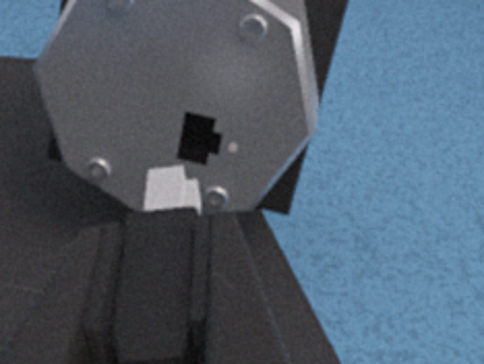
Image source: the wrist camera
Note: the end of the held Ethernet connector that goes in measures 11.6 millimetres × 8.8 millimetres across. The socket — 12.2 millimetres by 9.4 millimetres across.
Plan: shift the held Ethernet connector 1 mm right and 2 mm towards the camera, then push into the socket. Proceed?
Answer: No. That move goes the wrong way. Swing the held Ethernet connector's back end 10° left, pivoting on its tip. Turn it 18° clockwise, as seen from its back end. Shift the held Ethernet connector 1 mm right and 2 mm away from the camera. Then guide it straight in.
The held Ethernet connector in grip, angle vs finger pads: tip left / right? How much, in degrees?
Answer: Left, 1°
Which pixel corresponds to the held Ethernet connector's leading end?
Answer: (170, 192)
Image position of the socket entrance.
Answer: (195, 138)
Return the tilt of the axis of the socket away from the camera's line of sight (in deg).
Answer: 26°
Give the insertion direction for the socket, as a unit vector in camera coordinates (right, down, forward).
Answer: [0.18, -0.51, 0.84]
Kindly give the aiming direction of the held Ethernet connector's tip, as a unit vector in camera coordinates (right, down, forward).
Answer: [0.03, -0.59, 0.81]
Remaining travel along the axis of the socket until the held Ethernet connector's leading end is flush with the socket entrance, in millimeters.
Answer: 30 mm
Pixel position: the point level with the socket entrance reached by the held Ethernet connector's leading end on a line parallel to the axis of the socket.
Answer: (195, 130)
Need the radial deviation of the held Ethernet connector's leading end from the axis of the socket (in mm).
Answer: 2 mm
